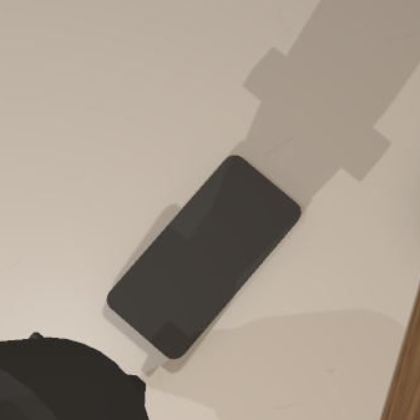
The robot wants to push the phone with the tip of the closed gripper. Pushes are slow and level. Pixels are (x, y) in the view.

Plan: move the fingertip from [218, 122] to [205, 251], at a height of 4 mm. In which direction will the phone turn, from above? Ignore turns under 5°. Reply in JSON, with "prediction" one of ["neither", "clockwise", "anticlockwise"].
{"prediction": "clockwise"}
